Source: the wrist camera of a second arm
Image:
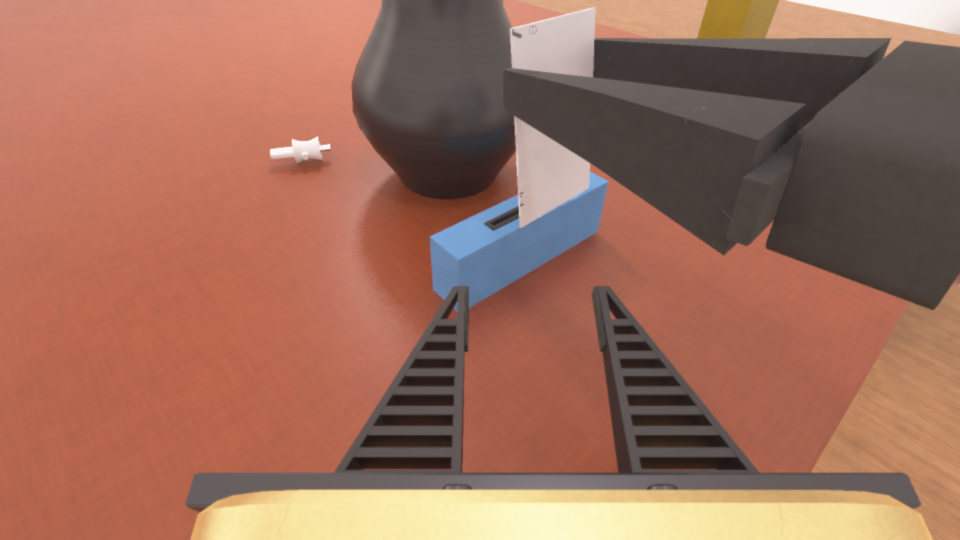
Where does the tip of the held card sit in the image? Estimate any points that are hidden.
(556, 206)

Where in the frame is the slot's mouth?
(529, 205)

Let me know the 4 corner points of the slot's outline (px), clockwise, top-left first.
(490, 222), (562, 187), (565, 189), (493, 225)

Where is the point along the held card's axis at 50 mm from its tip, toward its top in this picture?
(556, 106)

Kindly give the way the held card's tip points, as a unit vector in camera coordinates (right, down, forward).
[0.08, 0.84, 0.54]

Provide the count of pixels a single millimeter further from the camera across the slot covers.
1.0

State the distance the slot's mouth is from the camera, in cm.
28.4 cm

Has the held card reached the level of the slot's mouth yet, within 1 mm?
No

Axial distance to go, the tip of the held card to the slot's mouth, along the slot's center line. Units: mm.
16.6 mm

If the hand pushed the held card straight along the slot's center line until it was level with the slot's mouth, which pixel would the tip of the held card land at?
(552, 233)

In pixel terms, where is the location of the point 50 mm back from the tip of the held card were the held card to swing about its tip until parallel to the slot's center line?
(569, 111)

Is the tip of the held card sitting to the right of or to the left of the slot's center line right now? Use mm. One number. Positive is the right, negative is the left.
14.0

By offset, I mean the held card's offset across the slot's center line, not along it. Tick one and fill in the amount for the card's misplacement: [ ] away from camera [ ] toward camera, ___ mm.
Toward camera, 23.4 mm

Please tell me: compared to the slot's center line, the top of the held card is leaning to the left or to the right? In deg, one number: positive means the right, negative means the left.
-6.9

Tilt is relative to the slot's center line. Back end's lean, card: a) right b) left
b

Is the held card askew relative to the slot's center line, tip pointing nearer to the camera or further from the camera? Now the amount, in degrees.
Nearer, 7.2°

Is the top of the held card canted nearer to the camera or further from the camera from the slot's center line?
Further

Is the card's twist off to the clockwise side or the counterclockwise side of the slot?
counterclockwise
